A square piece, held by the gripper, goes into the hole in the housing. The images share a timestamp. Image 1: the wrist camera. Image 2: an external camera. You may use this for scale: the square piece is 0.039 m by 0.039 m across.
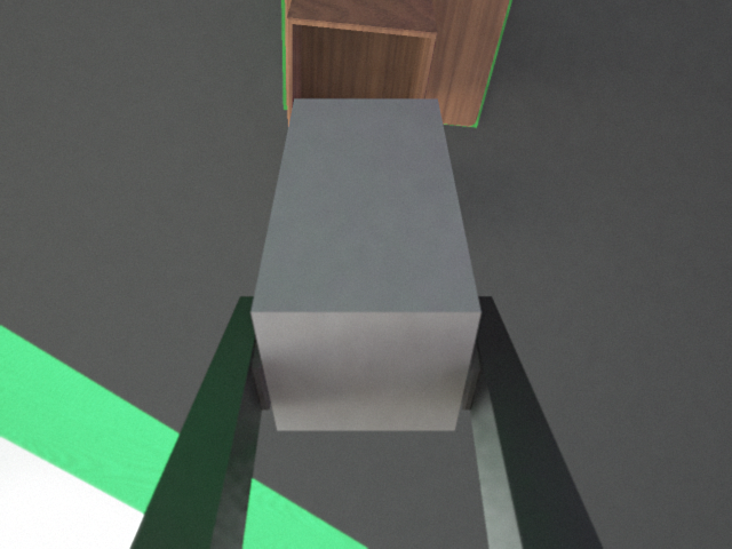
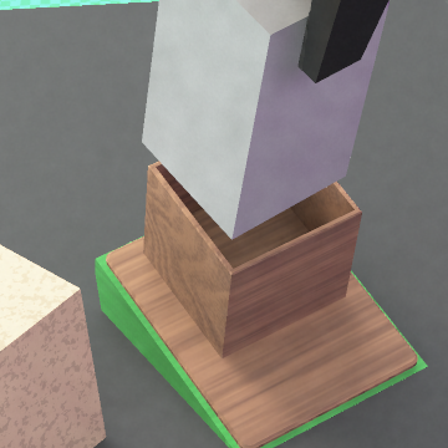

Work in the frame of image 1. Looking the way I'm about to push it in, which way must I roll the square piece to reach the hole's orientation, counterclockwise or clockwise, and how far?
Clockwise, 5°.

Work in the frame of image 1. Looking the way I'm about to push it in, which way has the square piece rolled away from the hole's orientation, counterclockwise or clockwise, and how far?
Counterclockwise, 5°.

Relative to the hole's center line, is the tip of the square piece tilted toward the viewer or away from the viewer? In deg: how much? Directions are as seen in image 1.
3 deg away

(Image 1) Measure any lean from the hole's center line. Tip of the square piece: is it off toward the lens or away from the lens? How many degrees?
Away from the lens, 3°

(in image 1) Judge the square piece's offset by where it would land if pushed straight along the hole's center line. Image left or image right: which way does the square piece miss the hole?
Image right

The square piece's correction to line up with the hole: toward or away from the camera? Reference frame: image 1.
Toward

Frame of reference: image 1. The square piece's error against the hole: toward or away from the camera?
Away

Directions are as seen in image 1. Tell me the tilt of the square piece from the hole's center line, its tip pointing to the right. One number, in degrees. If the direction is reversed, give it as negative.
-1
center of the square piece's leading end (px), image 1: (365, 160)
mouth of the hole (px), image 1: (356, 95)
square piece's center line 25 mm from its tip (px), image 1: (365, 212)
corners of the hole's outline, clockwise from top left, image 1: (292, 23), (431, 38), (410, 155), (292, 144)
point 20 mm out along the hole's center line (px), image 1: (354, 130)
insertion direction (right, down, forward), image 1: [0.02, -0.73, 0.68]
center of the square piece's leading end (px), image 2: (244, 159)
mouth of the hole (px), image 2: (255, 188)
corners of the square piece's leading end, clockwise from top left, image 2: (141, 141), (255, 83), (345, 176), (231, 239)
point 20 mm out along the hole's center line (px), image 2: (260, 142)
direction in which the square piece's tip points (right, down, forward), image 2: [-0.13, 0.58, 0.80]
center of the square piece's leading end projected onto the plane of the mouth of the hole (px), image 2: (238, 210)
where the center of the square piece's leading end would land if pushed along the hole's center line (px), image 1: (367, 120)

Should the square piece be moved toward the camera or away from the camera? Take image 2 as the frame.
away from the camera

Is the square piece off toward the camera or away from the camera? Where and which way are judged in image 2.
toward the camera

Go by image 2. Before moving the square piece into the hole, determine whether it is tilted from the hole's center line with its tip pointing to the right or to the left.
left

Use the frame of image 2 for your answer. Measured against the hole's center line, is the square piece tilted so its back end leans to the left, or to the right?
right
